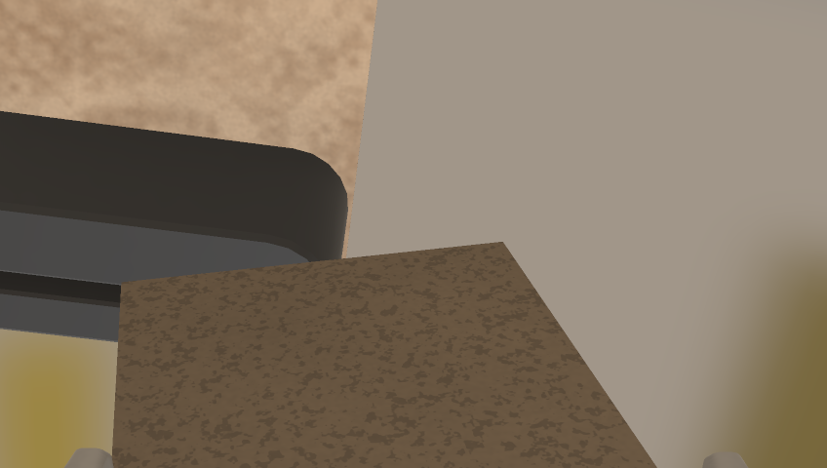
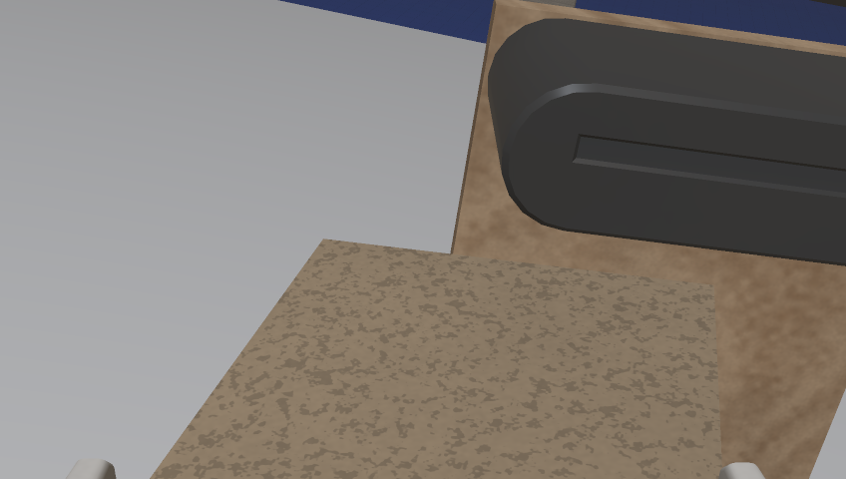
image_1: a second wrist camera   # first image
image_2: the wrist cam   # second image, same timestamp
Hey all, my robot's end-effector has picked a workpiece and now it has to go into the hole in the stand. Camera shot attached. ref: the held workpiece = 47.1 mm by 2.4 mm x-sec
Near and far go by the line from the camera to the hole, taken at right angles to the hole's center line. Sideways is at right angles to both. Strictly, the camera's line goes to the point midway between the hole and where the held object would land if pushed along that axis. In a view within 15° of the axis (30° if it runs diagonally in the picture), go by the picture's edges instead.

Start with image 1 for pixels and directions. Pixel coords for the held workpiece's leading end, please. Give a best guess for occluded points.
(320, 268)
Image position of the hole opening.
(91, 292)
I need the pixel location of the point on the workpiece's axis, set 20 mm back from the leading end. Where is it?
(348, 359)
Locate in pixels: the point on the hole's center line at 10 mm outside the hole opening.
(68, 333)
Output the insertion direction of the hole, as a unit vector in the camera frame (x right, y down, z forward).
[0.00, -0.46, 0.89]
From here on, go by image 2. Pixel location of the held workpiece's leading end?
(510, 268)
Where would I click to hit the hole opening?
(766, 173)
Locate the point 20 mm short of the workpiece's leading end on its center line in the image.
(480, 359)
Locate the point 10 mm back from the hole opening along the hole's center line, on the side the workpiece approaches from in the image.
(793, 207)
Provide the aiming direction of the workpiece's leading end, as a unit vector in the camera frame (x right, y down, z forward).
[0.23, -0.44, 0.87]
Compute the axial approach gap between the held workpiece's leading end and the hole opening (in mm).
9
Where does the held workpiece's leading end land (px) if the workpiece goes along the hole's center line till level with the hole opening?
(505, 235)
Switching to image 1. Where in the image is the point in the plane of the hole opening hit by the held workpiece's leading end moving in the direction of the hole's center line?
(325, 235)
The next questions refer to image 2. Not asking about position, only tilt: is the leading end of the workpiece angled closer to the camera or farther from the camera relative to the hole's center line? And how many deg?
6° farther
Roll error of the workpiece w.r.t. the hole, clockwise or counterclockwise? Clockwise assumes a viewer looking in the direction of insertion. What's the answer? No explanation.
Counterclockwise
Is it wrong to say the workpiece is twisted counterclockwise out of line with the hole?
No
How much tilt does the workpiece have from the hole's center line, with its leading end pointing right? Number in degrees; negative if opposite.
12
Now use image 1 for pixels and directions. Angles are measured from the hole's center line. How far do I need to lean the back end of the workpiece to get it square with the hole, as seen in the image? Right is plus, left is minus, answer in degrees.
-12°
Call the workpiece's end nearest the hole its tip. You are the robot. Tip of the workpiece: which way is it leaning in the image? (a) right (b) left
b
